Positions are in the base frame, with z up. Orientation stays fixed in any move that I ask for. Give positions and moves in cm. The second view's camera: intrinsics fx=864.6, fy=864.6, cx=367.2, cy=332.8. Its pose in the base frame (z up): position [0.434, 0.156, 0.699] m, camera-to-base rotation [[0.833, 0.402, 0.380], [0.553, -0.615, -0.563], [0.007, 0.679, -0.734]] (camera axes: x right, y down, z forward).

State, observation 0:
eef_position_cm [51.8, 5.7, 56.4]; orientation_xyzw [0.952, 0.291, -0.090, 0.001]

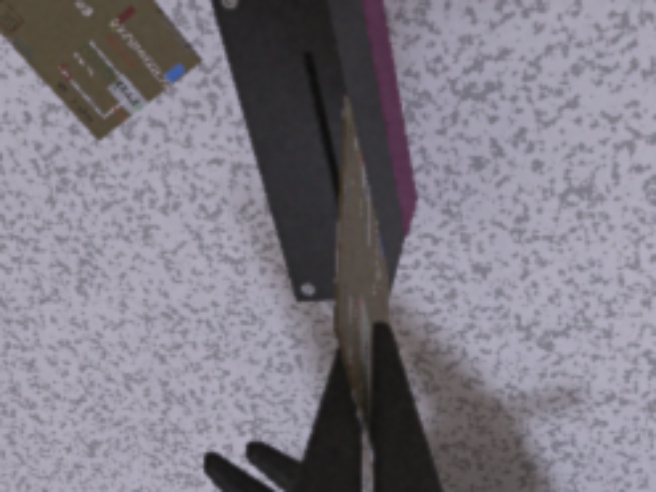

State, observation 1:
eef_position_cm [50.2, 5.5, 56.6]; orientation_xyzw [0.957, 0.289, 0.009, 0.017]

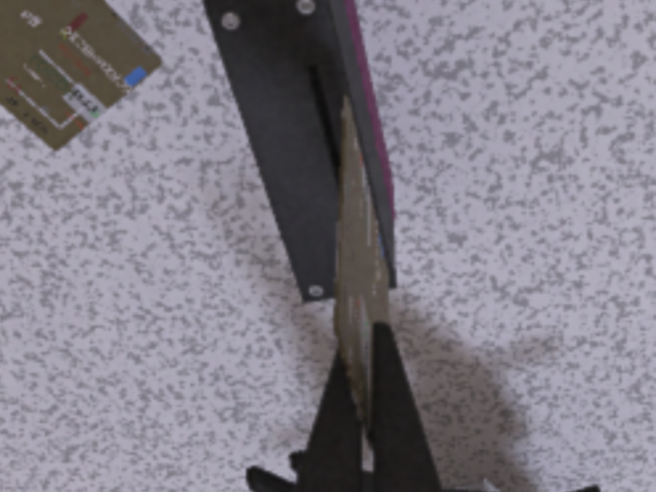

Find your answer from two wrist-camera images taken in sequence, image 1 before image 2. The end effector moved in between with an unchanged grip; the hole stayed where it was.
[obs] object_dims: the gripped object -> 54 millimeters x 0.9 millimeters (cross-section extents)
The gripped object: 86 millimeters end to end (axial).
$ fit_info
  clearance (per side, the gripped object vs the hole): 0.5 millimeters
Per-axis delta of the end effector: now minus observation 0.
[-1.6, -0.2, 0.2]
